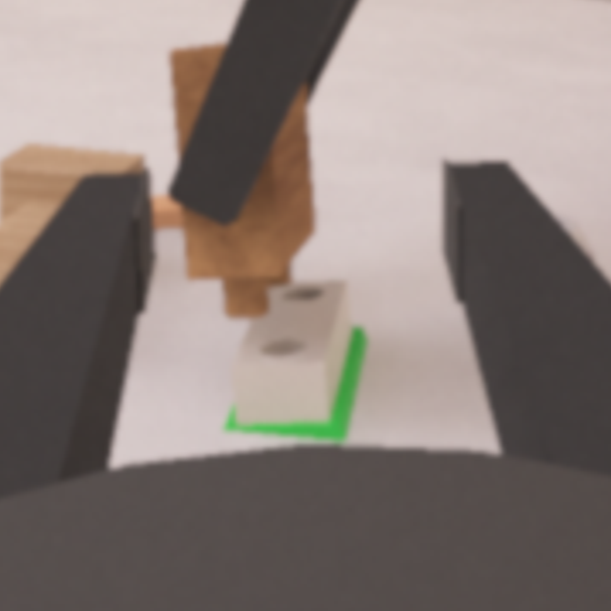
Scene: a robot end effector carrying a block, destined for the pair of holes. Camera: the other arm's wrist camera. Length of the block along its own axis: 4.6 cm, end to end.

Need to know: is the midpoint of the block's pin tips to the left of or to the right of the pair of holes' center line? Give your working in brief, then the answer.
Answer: Leading end at (260, 299), pair of holes at (293, 319)
Gap along the axis ≈ 4.9 mm
Pushed straight in, it lands at (263, 324)
Its miss has a component of 30.4 px to the left
Scale that way ≈ 5.51 px/mm
Offset = 30.4 / 5.51 = 5.5 mm
Answer: Left
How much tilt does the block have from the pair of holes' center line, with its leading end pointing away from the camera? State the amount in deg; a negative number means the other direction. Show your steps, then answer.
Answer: If it were straight, the block would be seen about 72° from end-on
It's seen about 80° from end-on
Its tail end leans 80 - 72 = 8° further from the camera, so its leading end points nearer to the camera
Answer: -8
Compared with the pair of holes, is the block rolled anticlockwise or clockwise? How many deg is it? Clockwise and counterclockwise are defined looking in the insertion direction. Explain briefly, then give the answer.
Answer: Across its leading end, its midline runs from (240, 300) to (281, 298)
Matched to the pair of holes, that would run from (240, 300) to (281, 298)
So it's rolled about 0°
Answer: 0 deg
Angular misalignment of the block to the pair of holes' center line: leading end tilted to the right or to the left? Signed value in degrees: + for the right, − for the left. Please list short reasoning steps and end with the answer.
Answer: Leading end at (260, 299)
10 mm back along its center line: (256, 244)
If it were straight, that would be at (255, 246)
The difference has a component of 1.3 px to the right
At about 5.58 px/mm, that's 1.3 / 5.58 = 0.2 mm
Its tail end leans asin(0.2 / 10) = 1° that way, so its leading end points to the left
Answer: -1
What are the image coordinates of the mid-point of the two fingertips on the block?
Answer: (230, 175)
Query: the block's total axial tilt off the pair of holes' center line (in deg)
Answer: 8 deg
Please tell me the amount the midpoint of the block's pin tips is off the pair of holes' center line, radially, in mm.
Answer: 5.6 mm
